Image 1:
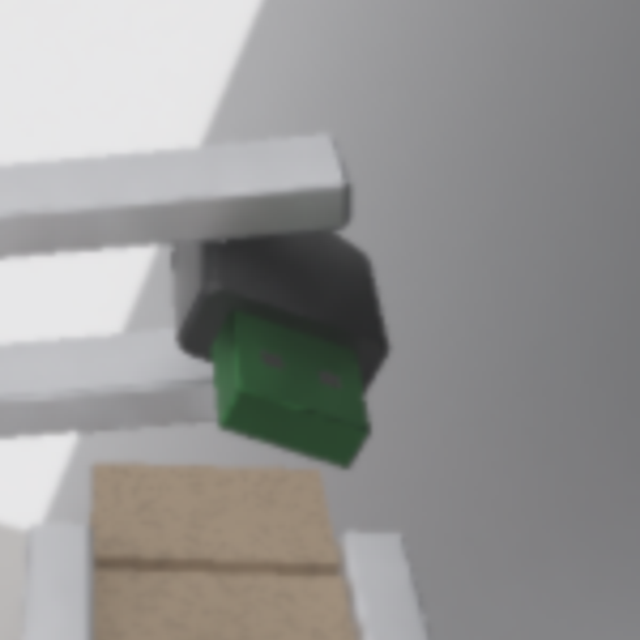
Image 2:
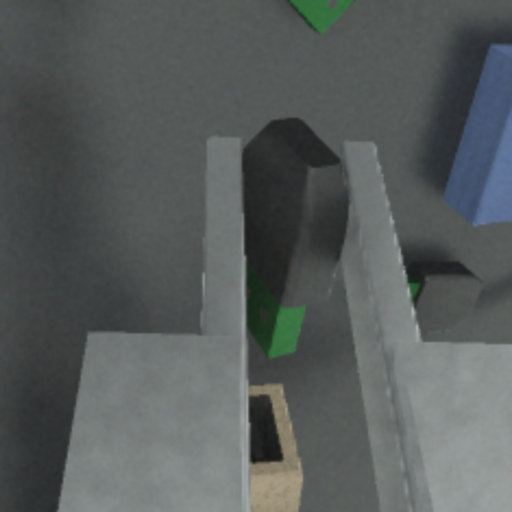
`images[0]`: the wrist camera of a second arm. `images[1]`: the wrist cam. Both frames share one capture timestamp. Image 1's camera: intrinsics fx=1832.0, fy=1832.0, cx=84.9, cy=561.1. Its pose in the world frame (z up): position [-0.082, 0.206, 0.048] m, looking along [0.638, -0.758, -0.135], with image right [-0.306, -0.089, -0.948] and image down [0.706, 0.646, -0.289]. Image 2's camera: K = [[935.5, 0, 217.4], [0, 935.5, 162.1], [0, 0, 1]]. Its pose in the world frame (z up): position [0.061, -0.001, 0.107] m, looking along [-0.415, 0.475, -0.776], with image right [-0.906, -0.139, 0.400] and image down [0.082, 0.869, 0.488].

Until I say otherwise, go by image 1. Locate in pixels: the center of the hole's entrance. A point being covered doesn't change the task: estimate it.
(201, 516)
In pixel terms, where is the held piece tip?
(295, 430)
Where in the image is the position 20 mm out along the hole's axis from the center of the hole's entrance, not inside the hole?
(189, 390)
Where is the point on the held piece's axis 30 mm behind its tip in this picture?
(268, 242)
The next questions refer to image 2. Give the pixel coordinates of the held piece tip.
(261, 328)
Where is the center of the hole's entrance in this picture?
(260, 427)
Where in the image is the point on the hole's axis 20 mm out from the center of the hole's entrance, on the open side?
(269, 329)
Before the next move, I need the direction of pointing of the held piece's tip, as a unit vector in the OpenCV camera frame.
[-0.14, 0.82, 0.55]
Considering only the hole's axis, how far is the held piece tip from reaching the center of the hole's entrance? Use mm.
12.1 mm
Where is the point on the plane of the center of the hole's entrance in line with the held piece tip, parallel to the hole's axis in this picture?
(257, 384)
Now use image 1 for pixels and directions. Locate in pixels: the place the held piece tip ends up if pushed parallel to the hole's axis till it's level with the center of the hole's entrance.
(310, 510)
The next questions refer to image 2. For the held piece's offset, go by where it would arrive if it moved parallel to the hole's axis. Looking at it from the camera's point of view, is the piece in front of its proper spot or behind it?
behind
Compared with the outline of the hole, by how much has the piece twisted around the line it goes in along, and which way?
Anticlockwise, 19°.
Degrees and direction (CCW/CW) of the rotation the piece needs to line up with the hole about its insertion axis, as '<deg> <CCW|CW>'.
19 CW
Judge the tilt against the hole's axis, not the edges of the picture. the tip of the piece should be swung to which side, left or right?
right
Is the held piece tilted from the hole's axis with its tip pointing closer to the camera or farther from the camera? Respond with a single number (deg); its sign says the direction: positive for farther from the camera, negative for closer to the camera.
-1
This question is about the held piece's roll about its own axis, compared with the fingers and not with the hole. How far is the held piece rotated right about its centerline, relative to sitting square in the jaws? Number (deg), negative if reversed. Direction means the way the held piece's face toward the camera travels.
27
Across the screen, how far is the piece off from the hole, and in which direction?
1.1 mm to the left
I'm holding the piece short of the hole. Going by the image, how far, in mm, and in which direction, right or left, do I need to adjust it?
1.1 mm, right
